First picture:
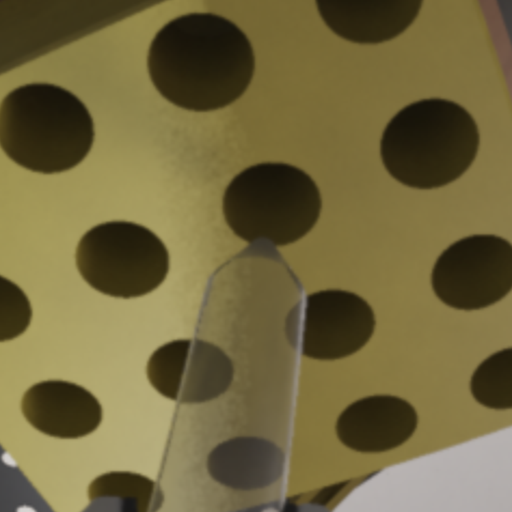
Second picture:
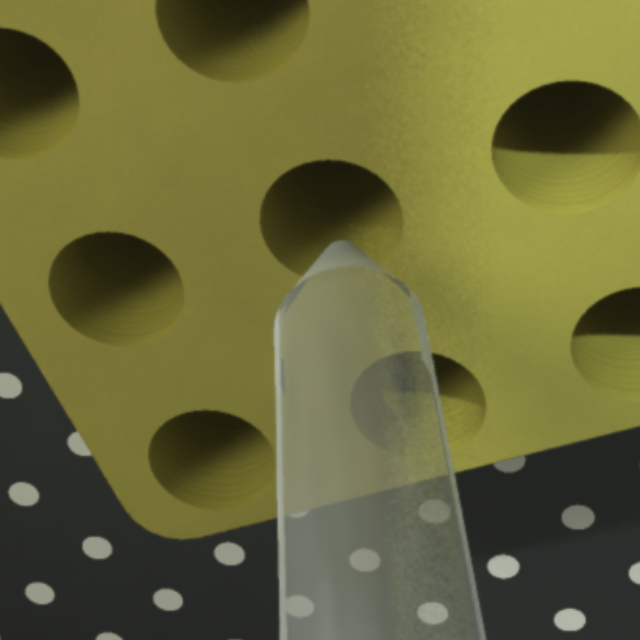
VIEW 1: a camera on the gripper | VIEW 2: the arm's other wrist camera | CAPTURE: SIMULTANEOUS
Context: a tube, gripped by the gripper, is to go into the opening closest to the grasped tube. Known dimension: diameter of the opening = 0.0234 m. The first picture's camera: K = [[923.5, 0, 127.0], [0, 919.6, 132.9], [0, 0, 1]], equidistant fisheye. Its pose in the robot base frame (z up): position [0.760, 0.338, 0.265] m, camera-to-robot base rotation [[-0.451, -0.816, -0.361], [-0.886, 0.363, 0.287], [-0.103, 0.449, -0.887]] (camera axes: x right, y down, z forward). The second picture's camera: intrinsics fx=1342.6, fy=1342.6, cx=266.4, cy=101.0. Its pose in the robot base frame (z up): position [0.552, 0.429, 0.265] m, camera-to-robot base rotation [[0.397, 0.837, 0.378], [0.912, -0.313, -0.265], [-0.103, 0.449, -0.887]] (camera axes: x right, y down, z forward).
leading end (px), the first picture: [262, 247]
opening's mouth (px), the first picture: [271, 205]
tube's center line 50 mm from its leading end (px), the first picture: [236, 401]
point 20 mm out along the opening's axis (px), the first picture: [274, 253]
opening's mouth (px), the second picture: [331, 222]
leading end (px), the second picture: [341, 255]
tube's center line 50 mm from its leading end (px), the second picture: [366, 486]
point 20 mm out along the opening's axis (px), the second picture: [323, 294]
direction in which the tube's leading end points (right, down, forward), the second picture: [-0.01, -0.45, 0.89]
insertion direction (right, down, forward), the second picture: [0.10, -0.45, 0.89]
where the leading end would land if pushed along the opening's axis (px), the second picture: [346, 209]
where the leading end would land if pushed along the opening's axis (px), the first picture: [261, 215]

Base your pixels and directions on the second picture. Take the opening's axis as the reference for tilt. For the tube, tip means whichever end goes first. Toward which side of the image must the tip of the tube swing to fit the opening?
Right

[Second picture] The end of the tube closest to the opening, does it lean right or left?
It leans left.

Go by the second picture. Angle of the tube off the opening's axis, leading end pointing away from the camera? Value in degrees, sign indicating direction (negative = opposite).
0.8

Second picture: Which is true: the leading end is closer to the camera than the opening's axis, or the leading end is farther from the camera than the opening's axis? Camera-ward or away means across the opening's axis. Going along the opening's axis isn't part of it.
closer

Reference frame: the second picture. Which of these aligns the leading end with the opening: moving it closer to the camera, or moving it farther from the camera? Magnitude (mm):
farther, 3 mm

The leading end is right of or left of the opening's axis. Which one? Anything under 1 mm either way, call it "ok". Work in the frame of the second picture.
right

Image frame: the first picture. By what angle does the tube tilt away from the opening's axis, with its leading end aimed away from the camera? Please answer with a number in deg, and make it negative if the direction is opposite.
0.0

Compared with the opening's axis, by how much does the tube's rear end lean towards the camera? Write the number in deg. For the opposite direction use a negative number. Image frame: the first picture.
0.0

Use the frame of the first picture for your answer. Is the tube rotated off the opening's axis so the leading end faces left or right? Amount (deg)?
right, 6.4°

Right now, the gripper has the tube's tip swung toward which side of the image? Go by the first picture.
Right
